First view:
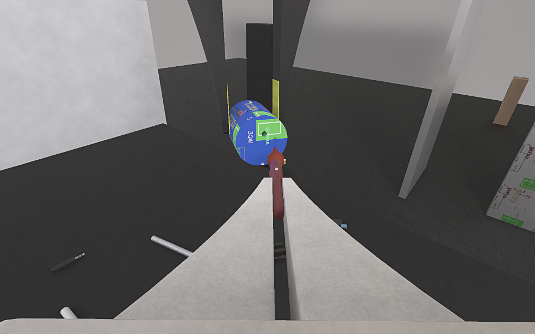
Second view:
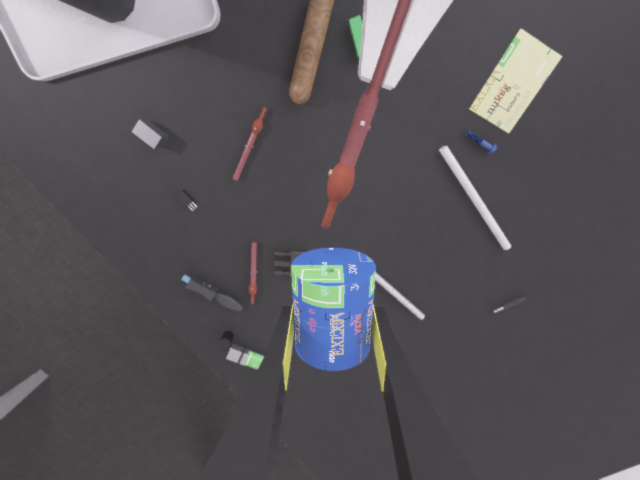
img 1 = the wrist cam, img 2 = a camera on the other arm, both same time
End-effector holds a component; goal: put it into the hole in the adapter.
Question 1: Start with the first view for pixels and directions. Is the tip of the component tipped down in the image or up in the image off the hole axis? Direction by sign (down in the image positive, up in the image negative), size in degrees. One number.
+7
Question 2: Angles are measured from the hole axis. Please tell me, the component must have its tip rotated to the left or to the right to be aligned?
To the left.
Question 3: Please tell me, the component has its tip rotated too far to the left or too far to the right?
Too far to the right.
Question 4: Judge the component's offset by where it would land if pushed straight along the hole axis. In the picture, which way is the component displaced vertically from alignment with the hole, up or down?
Down
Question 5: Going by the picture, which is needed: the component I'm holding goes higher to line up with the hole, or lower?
higher
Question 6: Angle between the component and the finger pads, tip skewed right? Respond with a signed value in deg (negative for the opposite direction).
0
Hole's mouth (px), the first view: (264, 134)
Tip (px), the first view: (275, 150)
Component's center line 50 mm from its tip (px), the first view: (276, 177)
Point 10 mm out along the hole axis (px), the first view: (268, 138)
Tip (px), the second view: (325, 226)
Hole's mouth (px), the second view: (329, 270)
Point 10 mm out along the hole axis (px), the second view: (330, 250)
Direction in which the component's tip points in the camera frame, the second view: [-0.29, 0.83, 0.49]
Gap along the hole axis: 20.2 mm
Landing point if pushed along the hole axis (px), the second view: (325, 265)
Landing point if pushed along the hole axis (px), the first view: (266, 139)
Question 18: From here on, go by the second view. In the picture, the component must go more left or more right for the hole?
More right
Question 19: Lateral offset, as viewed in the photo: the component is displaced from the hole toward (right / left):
Left
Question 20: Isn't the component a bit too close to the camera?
No
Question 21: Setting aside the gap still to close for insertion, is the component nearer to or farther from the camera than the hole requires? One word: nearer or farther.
farther
